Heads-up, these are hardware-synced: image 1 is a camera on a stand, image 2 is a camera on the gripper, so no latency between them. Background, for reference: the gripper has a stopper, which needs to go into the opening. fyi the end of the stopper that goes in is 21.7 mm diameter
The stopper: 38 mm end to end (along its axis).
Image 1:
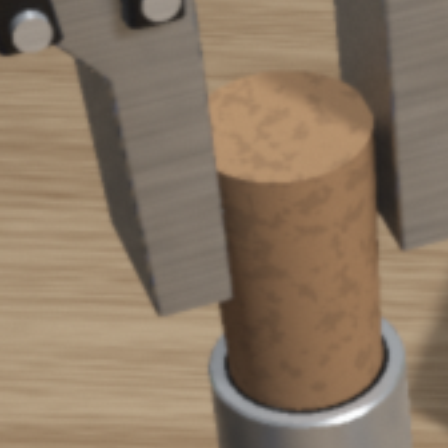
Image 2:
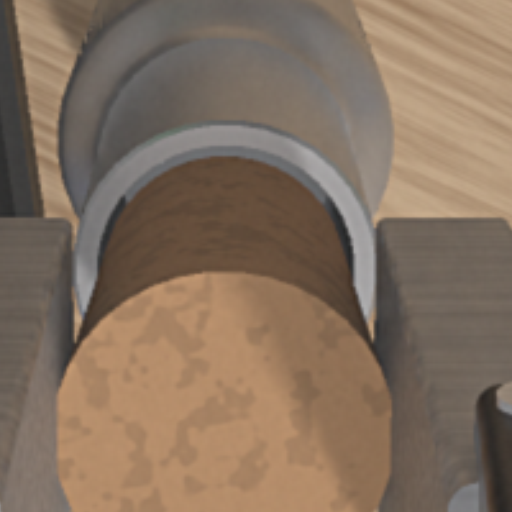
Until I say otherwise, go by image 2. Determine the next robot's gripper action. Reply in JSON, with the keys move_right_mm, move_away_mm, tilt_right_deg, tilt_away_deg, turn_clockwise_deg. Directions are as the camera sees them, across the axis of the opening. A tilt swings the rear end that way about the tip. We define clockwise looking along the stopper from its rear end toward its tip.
{"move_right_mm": 0.1, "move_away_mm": -0.1, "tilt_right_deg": 0, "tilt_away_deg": 0, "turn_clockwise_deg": 0}
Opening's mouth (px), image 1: (306, 358)
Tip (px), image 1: (305, 358)
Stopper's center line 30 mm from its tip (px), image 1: (286, 177)
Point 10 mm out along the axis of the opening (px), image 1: (300, 300)
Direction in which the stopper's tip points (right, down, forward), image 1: [0.01, 0.70, 0.71]
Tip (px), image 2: (224, 272)
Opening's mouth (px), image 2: (226, 271)
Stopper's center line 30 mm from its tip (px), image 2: (224, 394)
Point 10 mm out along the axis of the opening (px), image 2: (226, 307)
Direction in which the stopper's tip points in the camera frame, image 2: [0.00, -0.18, 0.98]
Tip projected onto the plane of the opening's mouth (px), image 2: (224, 271)
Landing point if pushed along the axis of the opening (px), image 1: (306, 359)
